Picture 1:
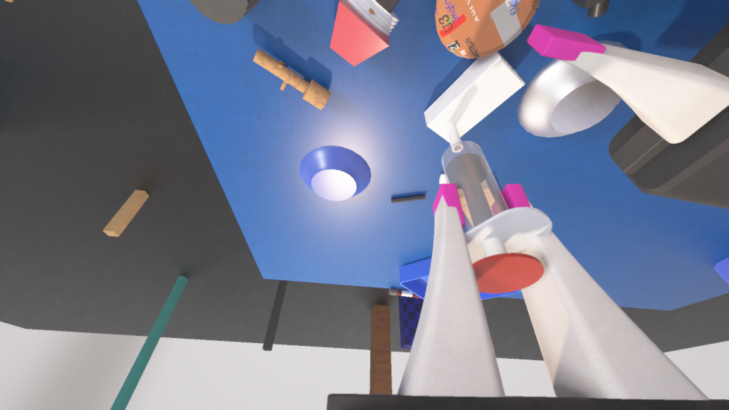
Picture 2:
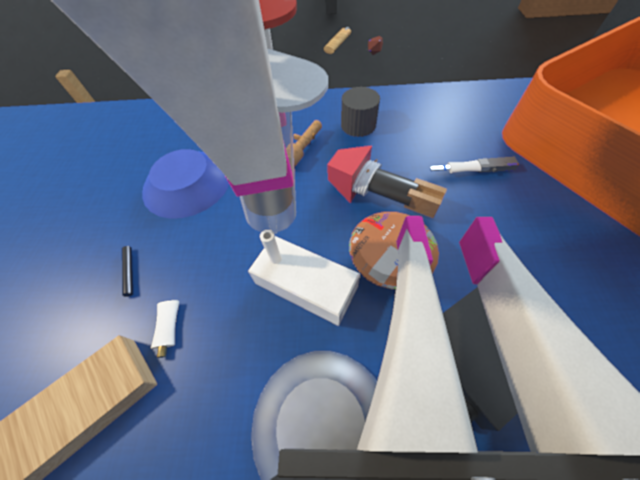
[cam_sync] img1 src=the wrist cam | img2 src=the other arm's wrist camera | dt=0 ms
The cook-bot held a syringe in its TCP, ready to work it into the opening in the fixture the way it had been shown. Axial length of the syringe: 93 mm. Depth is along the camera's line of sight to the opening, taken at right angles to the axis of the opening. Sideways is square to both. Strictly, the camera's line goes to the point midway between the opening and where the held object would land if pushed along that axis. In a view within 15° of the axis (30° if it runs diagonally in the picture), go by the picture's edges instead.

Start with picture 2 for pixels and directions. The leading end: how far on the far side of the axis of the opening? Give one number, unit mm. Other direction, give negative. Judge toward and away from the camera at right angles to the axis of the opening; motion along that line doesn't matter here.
0.7
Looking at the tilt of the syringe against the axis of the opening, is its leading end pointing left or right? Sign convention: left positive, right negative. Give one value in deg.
5
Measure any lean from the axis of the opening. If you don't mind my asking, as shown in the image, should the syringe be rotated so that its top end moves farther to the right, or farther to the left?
Its top end should move 5° farther to the left.
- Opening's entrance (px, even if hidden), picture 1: [457, 148]
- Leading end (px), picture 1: [456, 143]
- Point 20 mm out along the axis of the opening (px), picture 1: [464, 169]
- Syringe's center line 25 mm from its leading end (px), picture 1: [465, 168]
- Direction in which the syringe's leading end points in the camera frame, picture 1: [0.06, -0.71, 0.70]
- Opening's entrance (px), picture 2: [267, 235]
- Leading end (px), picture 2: [274, 231]
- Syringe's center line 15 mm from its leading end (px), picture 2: [271, 212]
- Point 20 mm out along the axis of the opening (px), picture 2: [257, 211]
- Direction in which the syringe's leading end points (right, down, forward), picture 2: [-0.04, 0.55, 0.83]
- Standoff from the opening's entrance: 0.3 mm
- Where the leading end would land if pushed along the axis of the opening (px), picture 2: [274, 231]
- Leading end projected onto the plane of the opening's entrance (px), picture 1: [456, 143]
